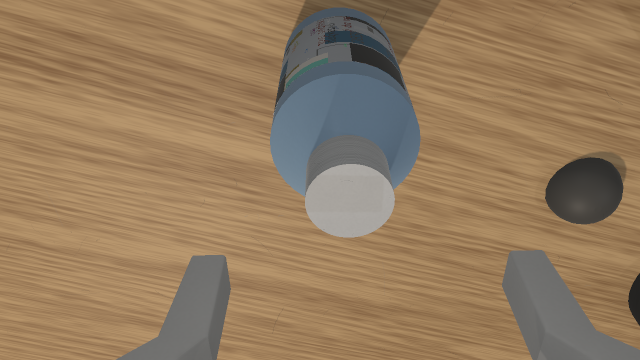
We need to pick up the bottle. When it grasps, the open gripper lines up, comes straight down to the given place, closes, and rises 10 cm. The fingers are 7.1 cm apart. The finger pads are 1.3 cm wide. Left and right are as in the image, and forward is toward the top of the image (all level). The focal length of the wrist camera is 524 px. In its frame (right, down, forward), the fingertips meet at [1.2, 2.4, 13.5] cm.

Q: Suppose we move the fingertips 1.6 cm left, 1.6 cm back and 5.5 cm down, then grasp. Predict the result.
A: It slips out of the fingers as they lift.
